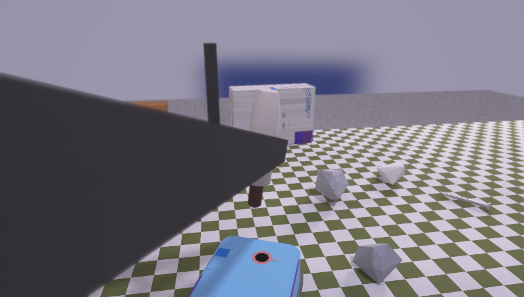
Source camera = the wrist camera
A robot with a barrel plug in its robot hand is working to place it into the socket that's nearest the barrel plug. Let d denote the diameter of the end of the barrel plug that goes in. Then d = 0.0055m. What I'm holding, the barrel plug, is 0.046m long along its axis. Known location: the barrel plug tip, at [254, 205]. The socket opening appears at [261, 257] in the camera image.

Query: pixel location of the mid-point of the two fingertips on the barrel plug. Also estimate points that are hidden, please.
[266, 146]

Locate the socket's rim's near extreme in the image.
[262, 262]

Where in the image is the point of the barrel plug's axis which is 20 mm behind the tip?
[260, 158]

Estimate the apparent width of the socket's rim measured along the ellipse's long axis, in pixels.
14

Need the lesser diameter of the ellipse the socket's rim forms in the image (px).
9

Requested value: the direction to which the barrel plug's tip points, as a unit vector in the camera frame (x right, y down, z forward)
[-0.12, 0.94, 0.32]

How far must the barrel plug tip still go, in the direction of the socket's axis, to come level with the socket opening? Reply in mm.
27.3 mm

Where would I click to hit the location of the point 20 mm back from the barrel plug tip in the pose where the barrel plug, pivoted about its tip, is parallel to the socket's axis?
[253, 158]

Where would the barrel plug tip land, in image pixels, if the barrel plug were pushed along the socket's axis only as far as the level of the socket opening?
[254, 261]

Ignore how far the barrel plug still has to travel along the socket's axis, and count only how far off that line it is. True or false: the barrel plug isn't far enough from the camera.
True

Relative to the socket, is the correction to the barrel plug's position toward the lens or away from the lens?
Away from the lens

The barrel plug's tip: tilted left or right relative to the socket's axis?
left

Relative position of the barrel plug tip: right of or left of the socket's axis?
left

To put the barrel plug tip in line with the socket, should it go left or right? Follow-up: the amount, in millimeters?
3.1 mm right

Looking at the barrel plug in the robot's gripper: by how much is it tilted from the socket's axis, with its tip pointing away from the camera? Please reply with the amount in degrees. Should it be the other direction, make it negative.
-1

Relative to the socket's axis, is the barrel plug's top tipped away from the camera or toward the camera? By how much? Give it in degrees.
1° away
